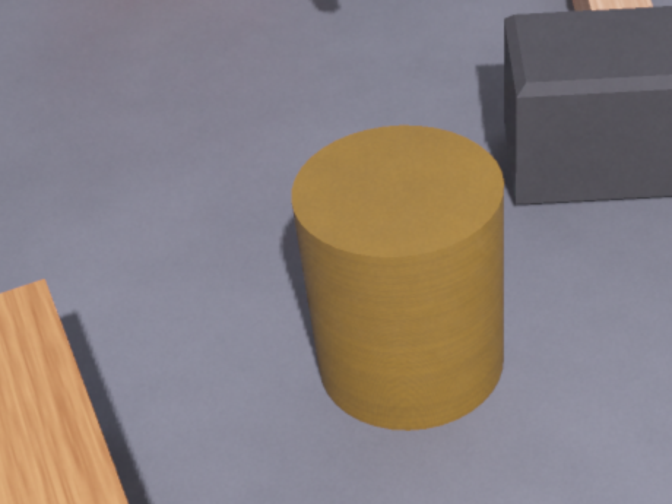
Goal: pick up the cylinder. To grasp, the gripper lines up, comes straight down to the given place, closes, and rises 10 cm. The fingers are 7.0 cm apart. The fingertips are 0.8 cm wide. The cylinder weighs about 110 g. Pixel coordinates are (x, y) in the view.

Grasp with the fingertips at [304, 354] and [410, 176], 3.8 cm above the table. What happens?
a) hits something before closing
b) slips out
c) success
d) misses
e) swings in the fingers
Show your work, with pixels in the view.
Way in: clear.
The fingers overlap it by 2.2 cm from their tips.
Width at the pads: 4.8 cm
Once gripped, the pads press on it about 15° from head-on.
Weight: about 110 g
Center of mass: [404, 278], 1.0 cm horizontally from the middle of where it's gripped
The pads can hold that.
Answer: c
